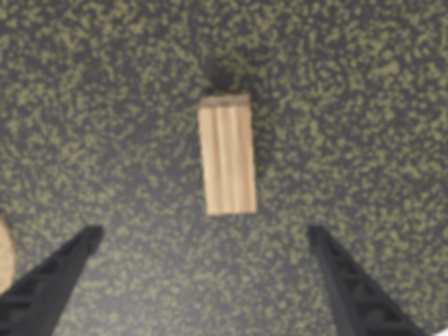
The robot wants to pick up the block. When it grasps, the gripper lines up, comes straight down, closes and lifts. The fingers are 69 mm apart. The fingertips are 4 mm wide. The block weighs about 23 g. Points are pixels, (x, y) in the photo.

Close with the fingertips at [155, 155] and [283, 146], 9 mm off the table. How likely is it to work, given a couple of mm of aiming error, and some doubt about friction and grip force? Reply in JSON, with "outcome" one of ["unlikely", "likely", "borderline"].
{"outcome": "likely"}
